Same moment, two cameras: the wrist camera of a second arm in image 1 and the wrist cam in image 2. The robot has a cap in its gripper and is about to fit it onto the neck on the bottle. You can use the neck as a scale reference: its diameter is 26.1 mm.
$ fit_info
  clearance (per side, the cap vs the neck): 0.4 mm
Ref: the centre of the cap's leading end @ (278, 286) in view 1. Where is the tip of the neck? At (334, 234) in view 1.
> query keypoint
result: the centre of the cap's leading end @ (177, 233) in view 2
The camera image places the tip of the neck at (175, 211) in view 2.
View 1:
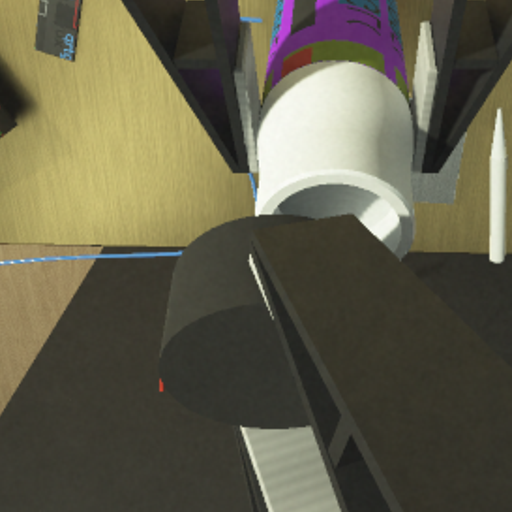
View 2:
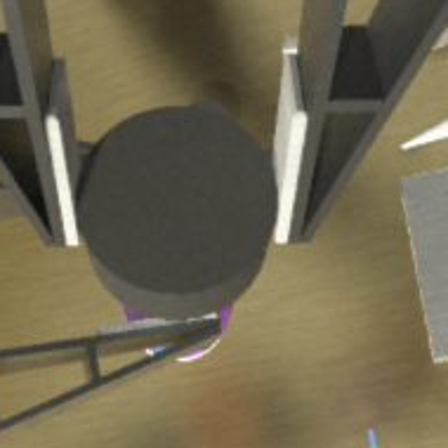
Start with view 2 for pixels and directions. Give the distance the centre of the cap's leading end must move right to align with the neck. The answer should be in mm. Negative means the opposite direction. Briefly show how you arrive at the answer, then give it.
Leading end at (177, 233), neck at (175, 211)
Gap along the axis ≈ 12.1 mm
Pushed straight on, it lands at (177, 255)
Its miss has a component of 1.0 px right
Scale that way ≈ 5.54 px/mm
Offset = 1.0 / 5.54 = 0.2 mm
Answer: -0.2

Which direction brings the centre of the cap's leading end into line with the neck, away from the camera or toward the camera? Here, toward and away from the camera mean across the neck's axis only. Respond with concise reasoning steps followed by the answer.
View 2: leading end at (177, 233), neck at (175, 211)
View 1: leading end at (278, 286), neck at (334, 234)
Let g be the gap along the axis, d the offset away from view 2's camera, and s the offset to the right in view 2
s ≈ 0.2 mm
In view 2 it looks -3.7 mm out along the axis: 0.34 g + 0.94 d = -3.7
In view 1 it looks 7.7 mm out along the axis: 0.71 g + 0.12 d + 0.69 s = 7.7
Solving: g = 12.1 mm, d = -8.3 mm
Answer: Away

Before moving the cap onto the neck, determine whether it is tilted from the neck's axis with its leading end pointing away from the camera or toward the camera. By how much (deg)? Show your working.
If it were straight, the cap would be seen about 18° from end-on
It's seen about 22° from end-on
Its rear end leans 22 - 18 = 4° away from the camera, so its leading end points toward the camera
Answer: 4 deg toward
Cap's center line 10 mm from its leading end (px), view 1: (277, 344)
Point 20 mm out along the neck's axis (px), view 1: (333, 337)
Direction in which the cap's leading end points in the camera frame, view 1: [-0.06, -0.72, 0.69]
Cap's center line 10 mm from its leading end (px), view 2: (176, 209)
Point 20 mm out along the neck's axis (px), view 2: (174, 167)
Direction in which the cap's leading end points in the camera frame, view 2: [0.02, 0.25, 0.97]
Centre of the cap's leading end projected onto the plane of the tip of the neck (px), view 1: (283, 228)

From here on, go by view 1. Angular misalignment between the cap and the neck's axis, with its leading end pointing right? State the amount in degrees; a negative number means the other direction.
-4
